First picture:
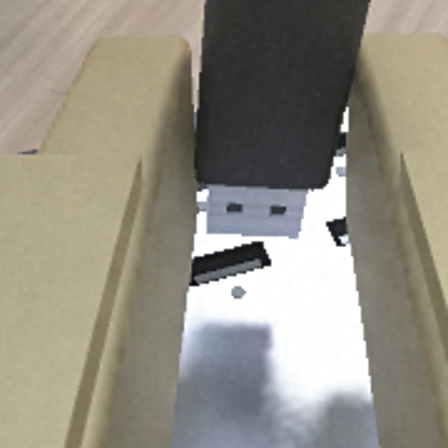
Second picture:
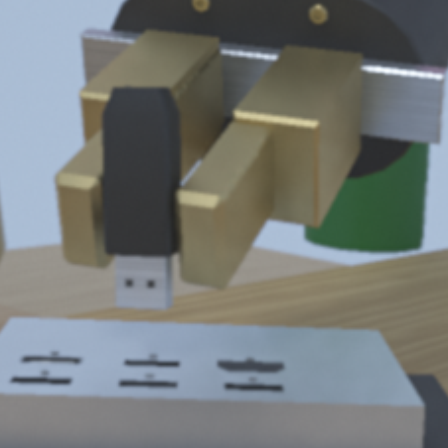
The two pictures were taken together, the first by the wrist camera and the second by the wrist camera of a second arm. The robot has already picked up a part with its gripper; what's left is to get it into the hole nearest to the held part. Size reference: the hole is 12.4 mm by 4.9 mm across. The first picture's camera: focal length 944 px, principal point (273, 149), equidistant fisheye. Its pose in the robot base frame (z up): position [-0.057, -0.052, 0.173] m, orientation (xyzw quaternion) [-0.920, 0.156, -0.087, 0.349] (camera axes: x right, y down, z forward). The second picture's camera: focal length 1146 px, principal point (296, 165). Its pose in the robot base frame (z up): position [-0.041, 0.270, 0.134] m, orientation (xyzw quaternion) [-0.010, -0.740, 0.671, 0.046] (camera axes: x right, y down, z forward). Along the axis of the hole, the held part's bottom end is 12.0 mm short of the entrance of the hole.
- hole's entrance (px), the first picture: (226, 263)
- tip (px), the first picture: (252, 223)
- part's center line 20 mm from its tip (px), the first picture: (268, 113)
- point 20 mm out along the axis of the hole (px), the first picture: (228, 170)
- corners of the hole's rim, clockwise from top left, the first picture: (178, 260), (261, 239), (273, 265), (189, 288)
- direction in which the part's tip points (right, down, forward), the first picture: [-0.11, 0.68, 0.73]
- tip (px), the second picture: (144, 306)
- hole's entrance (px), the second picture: (152, 363)
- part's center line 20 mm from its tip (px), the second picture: (143, 217)
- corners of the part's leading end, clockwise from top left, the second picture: (115, 307), (123, 303), (173, 306), (165, 310)
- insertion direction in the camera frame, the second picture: [-0.06, 0.99, 0.09]
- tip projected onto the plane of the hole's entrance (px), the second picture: (142, 359)
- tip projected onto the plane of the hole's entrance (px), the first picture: (249, 276)
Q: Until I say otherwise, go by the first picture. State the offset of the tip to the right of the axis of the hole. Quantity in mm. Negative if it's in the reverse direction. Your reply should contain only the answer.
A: 3
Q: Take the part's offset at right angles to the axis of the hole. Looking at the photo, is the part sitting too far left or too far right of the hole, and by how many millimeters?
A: Too far right, 3 mm
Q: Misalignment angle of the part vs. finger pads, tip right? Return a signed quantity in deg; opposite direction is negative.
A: -6
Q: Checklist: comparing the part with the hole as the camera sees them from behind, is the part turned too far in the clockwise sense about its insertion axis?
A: Yes
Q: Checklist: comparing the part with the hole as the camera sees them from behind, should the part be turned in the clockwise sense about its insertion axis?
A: No
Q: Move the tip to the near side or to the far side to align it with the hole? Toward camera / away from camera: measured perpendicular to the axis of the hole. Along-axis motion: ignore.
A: far side
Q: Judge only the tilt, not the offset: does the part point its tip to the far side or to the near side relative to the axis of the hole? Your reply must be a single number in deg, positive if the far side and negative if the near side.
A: -1
